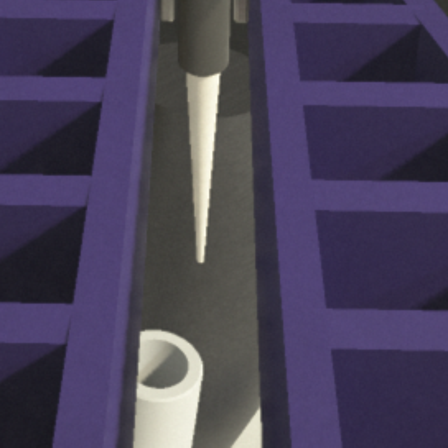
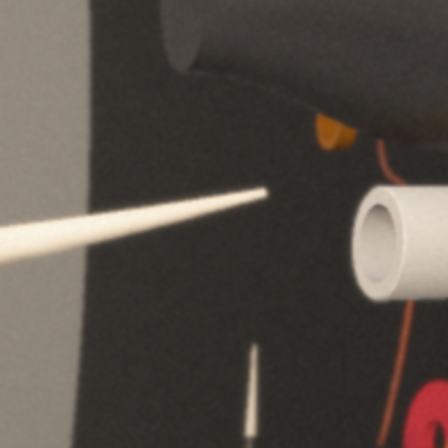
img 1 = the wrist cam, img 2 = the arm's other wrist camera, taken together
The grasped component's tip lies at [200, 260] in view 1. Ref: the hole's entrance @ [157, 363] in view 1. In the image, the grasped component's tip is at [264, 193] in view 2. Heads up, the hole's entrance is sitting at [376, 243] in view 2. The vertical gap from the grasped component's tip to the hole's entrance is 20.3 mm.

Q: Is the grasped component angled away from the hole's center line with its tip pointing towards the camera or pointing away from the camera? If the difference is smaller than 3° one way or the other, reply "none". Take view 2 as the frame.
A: Away
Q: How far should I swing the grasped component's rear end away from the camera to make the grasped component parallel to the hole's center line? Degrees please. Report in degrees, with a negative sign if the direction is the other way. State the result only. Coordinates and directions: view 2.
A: 6
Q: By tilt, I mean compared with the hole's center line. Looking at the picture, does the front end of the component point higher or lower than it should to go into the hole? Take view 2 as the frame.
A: higher
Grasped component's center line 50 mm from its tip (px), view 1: [203, 56]
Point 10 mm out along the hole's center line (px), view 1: [162, 320]
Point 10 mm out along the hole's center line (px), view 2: [322, 243]
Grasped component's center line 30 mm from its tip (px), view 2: [82, 231]
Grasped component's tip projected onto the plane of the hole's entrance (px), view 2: [376, 194]
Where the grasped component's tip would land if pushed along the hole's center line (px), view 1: [187, 346]
